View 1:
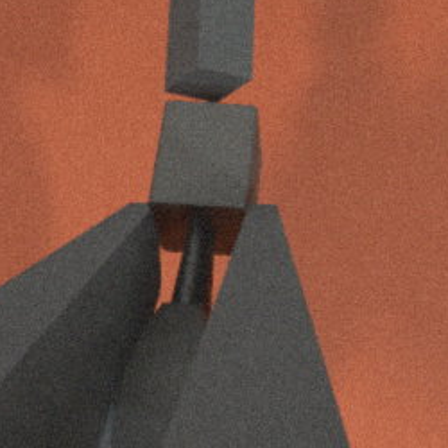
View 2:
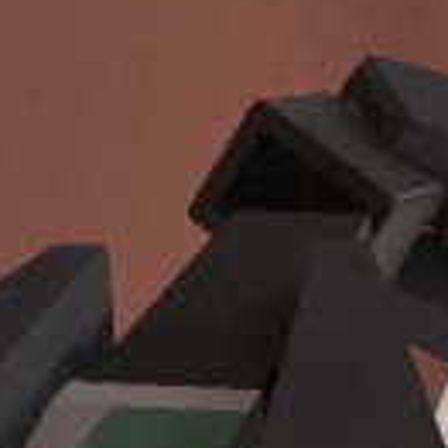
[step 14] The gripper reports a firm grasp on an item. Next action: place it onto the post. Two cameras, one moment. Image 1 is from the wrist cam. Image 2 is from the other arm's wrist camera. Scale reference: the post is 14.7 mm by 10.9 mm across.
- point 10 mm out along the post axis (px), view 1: [205, 137]

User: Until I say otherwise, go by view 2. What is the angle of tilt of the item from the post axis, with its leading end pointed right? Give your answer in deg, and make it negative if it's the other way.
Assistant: -9
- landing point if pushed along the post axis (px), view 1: [217, 95]
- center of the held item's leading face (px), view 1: [215, 131]
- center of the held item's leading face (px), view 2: [289, 208]
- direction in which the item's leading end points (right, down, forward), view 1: [0.06, -0.88, 0.48]
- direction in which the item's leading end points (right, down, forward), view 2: [-0.30, 0.07, -0.95]
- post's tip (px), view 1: [207, 86]

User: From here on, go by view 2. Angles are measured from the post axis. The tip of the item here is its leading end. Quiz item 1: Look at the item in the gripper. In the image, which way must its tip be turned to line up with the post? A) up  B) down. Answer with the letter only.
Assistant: B

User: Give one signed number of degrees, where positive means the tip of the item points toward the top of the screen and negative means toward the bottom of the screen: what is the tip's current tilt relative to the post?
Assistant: 9
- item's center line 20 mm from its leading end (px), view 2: [351, 189]

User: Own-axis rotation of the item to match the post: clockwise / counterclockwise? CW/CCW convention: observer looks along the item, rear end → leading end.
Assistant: clockwise

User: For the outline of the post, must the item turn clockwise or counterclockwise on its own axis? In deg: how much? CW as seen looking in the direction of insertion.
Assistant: 32 degrees clockwise
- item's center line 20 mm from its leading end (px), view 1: [202, 228]
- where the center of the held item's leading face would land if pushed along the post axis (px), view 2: [274, 227]
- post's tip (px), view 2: [303, 260]

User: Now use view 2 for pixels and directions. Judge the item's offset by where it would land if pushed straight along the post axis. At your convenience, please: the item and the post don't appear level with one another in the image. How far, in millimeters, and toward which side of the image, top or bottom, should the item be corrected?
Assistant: Toward the bottom, 4 mm

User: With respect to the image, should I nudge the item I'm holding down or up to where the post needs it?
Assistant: down
